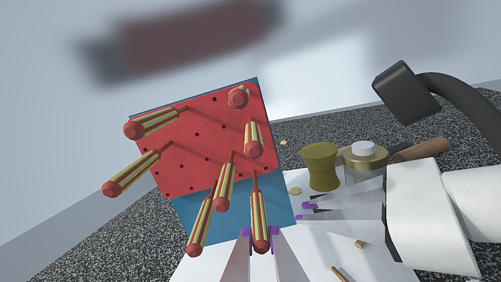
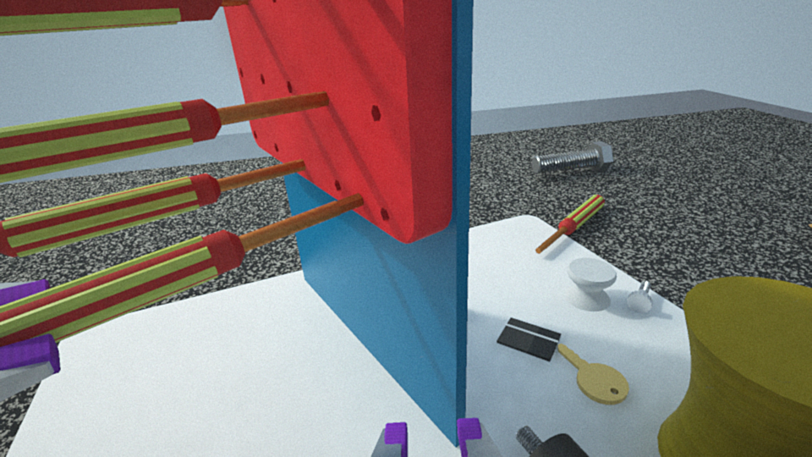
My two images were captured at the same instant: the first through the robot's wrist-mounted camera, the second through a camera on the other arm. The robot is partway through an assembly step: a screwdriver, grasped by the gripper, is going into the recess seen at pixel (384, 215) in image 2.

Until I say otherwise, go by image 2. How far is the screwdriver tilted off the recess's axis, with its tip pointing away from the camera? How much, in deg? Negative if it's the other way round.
-1
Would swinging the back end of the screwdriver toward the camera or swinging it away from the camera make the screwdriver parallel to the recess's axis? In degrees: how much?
toward, 1 deg
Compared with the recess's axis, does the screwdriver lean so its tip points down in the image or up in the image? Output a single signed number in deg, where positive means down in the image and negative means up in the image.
-3
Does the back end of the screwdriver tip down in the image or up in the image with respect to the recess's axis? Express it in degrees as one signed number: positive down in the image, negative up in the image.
3
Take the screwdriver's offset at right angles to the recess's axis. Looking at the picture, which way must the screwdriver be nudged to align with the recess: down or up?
Down
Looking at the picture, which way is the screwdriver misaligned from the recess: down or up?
Up
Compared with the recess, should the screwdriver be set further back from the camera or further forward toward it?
Further forward
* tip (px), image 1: (254, 171)
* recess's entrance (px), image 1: (266, 168)
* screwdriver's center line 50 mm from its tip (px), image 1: (256, 194)
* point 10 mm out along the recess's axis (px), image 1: (266, 171)
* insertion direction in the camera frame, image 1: [-0.01, -0.31, 0.95]
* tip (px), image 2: (360, 199)
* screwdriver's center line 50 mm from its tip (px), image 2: (227, 249)
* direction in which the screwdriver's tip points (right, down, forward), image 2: [0.80, -0.36, 0.48]
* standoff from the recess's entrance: 0 mm
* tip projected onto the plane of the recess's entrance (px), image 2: (361, 199)
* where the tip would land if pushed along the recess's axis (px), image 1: (254, 171)
